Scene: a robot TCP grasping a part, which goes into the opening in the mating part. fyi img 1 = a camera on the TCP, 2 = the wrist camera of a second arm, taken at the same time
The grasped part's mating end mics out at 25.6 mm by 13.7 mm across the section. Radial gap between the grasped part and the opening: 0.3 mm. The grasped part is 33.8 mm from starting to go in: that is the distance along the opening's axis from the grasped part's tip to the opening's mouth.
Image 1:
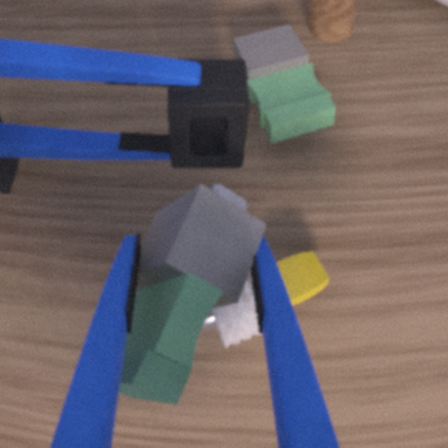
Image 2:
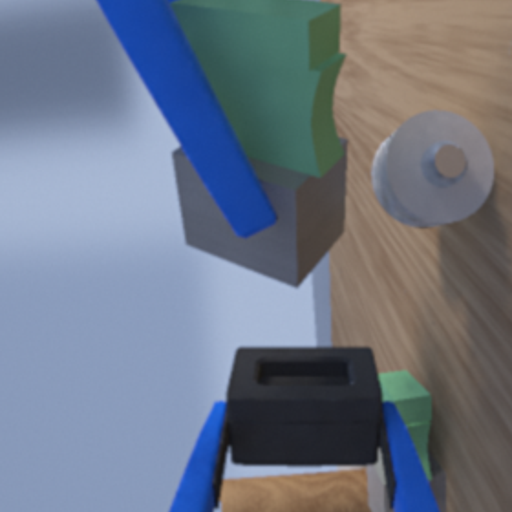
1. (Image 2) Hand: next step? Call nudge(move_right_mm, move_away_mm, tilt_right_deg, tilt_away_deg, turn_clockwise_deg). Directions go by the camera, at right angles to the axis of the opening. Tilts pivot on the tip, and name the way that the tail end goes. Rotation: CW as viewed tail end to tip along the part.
nudge(9.9, -1.8, 1, 21, -30)

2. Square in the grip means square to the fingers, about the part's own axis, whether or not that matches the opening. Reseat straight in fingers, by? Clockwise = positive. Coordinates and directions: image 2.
-30°

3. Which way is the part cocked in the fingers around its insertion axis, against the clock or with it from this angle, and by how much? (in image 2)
With the clock, 30°

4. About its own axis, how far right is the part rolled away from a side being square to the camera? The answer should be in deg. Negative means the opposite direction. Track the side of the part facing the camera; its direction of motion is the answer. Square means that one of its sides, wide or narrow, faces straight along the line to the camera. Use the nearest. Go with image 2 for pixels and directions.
-35

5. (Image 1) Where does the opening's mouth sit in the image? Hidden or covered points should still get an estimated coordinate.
[207, 139]

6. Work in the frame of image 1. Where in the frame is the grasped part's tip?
[214, 203]

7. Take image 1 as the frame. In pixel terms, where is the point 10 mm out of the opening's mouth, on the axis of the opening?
[208, 161]

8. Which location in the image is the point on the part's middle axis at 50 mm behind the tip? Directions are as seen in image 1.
[154, 338]

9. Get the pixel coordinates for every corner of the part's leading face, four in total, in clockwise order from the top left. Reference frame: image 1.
[182, 203], [216, 181], [249, 202], [212, 222]

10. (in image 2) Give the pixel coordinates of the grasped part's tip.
[266, 256]

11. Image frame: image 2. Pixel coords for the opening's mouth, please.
[304, 370]

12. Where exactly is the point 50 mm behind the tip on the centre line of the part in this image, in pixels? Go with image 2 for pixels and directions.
[256, 79]

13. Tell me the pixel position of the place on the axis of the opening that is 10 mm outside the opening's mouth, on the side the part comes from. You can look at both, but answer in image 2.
[304, 339]

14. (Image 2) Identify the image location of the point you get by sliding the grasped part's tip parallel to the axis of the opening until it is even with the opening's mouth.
[269, 367]

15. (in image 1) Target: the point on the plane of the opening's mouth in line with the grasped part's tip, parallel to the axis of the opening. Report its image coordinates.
[212, 123]
